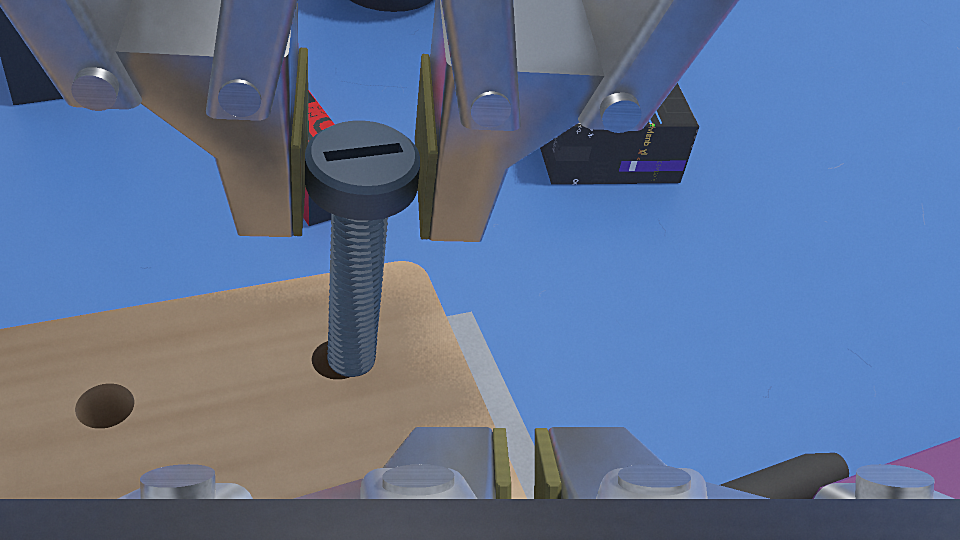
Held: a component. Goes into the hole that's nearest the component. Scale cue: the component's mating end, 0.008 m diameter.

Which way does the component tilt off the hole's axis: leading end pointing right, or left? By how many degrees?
1.0 degrees left
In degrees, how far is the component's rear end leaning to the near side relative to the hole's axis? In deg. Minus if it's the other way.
0.5
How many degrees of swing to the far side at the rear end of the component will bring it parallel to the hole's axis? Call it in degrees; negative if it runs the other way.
0.5
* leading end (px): [351, 359]
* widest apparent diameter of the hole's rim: 52 px
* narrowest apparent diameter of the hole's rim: 40 px
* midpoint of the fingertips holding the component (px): [361, 185]
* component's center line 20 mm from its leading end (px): [356, 273]
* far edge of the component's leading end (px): [351, 341]
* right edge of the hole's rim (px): [364, 359]
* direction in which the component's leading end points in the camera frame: [-0.13, 0.69, 0.71]
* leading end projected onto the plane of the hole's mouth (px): [351, 360]
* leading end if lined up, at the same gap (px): [338, 358]
